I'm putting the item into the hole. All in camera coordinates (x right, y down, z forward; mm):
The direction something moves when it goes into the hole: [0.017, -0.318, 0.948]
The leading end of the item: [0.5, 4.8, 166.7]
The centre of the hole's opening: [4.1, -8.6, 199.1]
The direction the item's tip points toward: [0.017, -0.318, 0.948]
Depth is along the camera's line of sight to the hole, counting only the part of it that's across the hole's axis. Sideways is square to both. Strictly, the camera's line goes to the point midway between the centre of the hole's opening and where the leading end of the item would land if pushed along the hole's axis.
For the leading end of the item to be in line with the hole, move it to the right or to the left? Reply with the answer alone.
Right
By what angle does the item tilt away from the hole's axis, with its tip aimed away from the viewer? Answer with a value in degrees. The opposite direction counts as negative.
0
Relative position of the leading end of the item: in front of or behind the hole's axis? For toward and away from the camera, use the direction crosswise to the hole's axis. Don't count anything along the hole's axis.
Behind
